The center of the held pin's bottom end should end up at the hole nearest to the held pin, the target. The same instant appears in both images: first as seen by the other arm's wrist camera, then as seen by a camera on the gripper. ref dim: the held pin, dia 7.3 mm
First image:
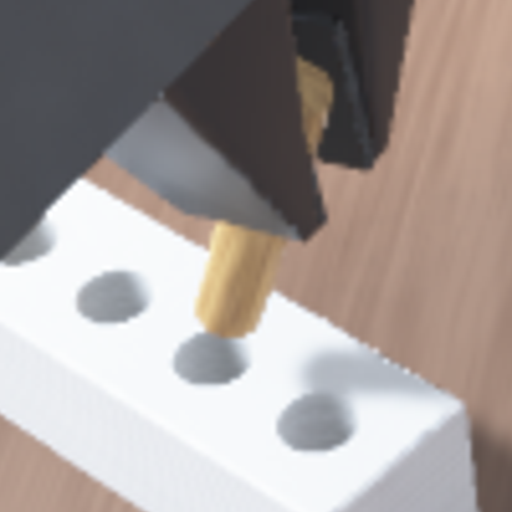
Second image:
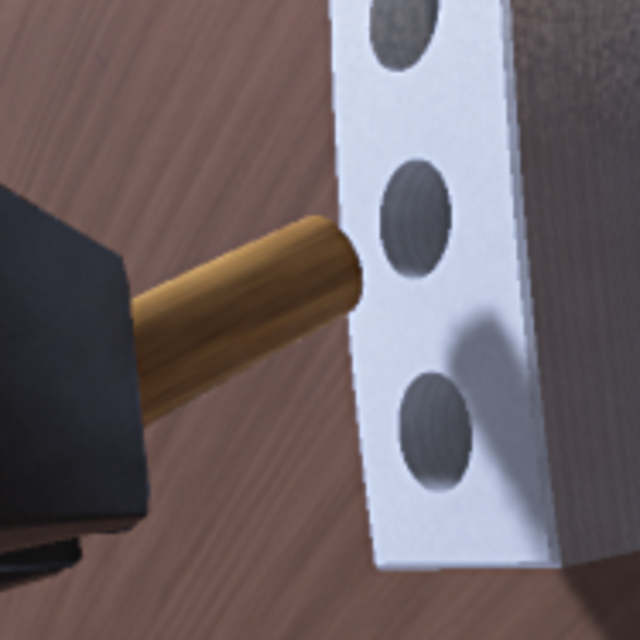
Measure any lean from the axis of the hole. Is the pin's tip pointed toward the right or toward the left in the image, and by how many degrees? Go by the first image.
Toward the left, 16°
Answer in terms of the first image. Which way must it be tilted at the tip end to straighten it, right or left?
right
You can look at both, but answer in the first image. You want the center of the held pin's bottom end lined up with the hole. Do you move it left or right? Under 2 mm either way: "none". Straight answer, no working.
left
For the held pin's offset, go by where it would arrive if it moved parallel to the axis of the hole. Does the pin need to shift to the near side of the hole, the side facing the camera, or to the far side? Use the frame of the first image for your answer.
far
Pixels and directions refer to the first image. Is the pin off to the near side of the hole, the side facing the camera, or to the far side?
near
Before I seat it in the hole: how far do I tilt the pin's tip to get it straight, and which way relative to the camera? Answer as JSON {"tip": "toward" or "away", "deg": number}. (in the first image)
{"tip": "toward", "deg": 13}
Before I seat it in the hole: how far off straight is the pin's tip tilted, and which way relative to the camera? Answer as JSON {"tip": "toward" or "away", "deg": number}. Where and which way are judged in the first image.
{"tip": "away", "deg": 13}
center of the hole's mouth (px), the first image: (213, 357)
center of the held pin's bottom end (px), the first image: (228, 310)
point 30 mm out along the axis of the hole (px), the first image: (172, 142)
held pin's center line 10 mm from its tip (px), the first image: (246, 251)
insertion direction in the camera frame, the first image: [0.07, 0.78, 0.62]
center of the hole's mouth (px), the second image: (414, 219)
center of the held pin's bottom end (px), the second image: (325, 266)
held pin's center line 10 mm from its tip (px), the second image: (221, 319)
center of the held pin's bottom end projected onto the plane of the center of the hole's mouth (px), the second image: (421, 265)
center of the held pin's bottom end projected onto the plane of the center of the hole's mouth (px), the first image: (239, 369)
